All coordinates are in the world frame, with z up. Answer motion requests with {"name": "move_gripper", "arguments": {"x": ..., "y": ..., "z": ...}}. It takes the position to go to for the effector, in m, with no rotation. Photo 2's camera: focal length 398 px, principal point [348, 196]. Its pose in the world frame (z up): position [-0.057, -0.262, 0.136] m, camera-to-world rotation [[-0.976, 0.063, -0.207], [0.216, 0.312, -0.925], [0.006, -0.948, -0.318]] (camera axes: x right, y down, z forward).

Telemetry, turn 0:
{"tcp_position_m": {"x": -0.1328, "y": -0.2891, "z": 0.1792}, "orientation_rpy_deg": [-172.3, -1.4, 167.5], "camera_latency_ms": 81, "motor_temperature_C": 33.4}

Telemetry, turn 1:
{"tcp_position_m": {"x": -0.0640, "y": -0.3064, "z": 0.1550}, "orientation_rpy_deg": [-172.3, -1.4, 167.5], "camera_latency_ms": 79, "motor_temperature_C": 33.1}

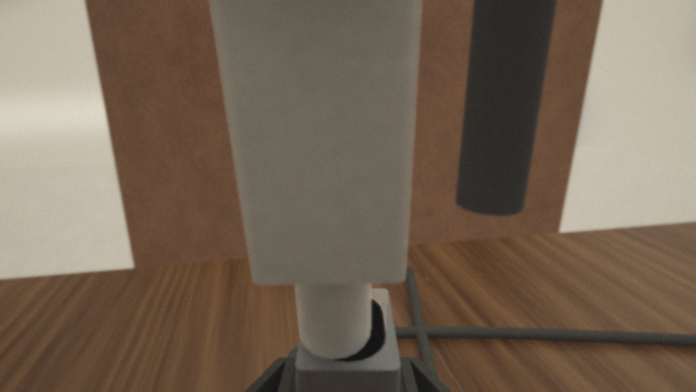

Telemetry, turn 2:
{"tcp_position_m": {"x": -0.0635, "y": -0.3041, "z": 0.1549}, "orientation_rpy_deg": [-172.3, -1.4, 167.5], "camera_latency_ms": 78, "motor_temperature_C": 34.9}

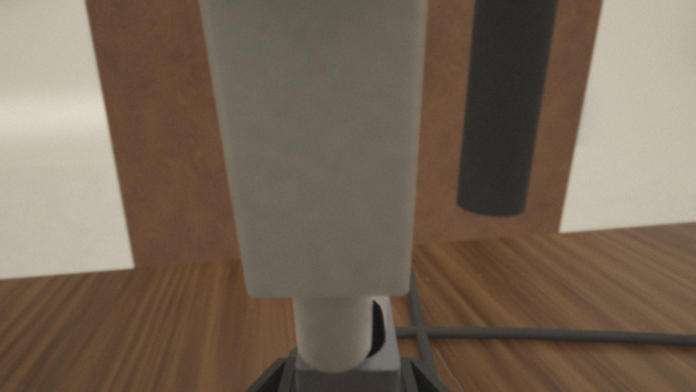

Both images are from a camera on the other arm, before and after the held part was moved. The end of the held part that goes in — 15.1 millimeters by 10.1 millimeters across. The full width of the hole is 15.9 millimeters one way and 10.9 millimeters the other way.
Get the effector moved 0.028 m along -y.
{"name": "move_gripper", "arguments": {"x": -0.0635, "y": -0.3321, "z": 0.1549}}

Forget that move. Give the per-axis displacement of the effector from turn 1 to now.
{"x": 0.0005, "y": 0.0023, "z": -0.0001}
